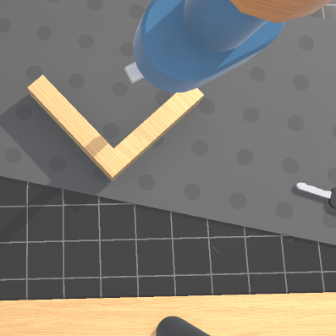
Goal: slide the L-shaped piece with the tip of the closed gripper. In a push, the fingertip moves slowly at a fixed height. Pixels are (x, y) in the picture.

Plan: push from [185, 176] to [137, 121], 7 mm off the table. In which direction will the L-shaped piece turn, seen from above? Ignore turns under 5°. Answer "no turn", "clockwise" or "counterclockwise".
counterclockwise
